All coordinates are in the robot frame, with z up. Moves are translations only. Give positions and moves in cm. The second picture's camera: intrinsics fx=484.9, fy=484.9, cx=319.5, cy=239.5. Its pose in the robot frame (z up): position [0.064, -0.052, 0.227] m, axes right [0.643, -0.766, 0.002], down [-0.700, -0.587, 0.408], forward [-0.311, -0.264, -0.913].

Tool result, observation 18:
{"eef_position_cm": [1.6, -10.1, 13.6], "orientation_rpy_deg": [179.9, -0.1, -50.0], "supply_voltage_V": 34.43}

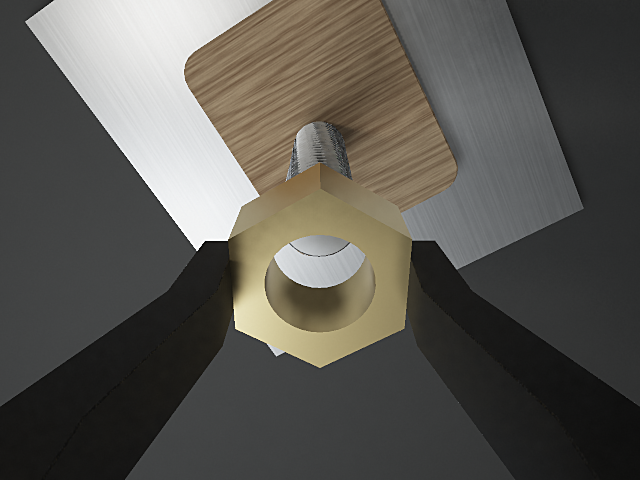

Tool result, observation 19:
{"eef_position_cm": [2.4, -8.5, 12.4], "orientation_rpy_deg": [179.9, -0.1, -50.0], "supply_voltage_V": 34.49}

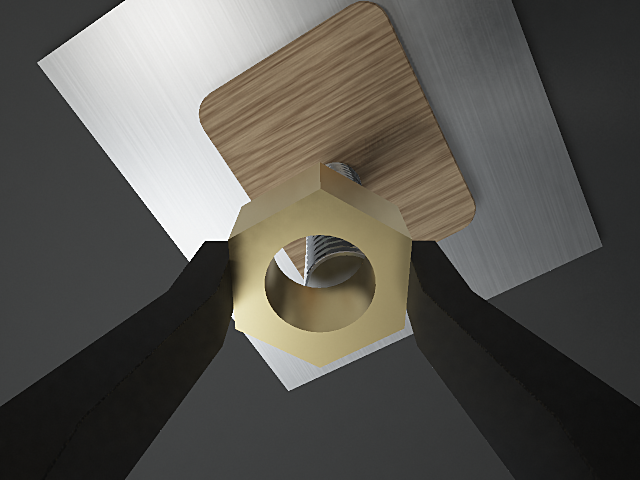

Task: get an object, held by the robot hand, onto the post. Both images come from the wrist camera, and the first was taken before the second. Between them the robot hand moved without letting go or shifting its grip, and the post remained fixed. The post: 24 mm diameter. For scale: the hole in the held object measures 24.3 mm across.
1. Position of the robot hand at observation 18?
[1.6, -10.1, 13.6]
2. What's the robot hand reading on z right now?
12.4 cm
